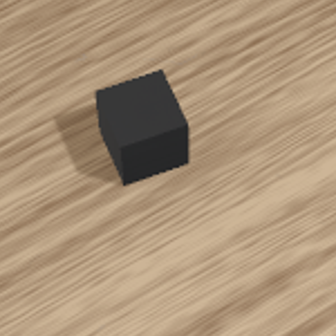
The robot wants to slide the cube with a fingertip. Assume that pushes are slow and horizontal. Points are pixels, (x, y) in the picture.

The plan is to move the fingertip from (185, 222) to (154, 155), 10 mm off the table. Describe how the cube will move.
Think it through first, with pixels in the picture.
In the picture, it goes mostly up.
The center of mass is at (142, 127). Projected to the push's height, it's at (143, 133).
The push's line passes through the center of mass.
Pushing up, through the center of mass, slides it with almost no turn.
Answer: It slides along with almost no turn.
